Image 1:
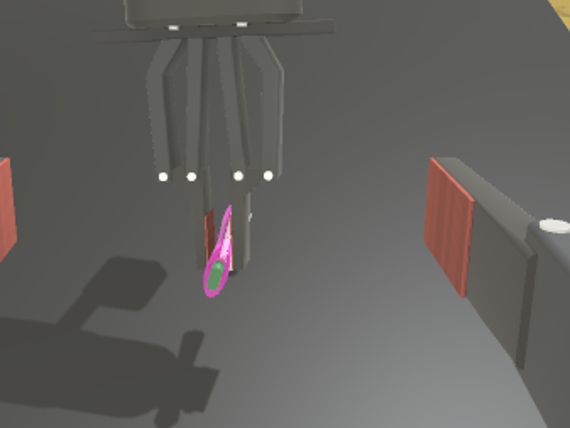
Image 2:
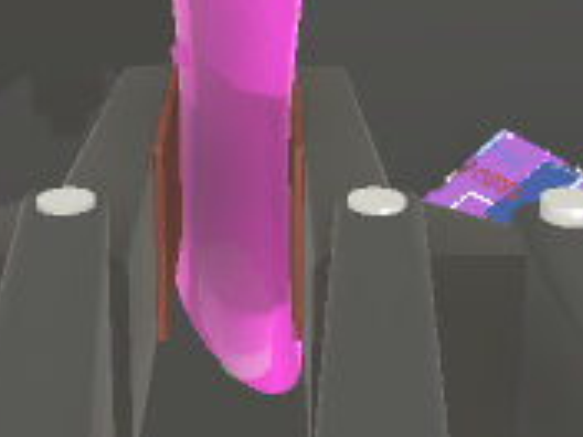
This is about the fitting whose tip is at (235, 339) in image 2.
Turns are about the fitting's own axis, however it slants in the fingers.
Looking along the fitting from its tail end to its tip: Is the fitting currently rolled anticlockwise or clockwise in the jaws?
anticlockwise
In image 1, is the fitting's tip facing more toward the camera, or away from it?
toward
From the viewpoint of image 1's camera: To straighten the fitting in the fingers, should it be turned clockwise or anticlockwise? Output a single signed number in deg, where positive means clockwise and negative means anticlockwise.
-19
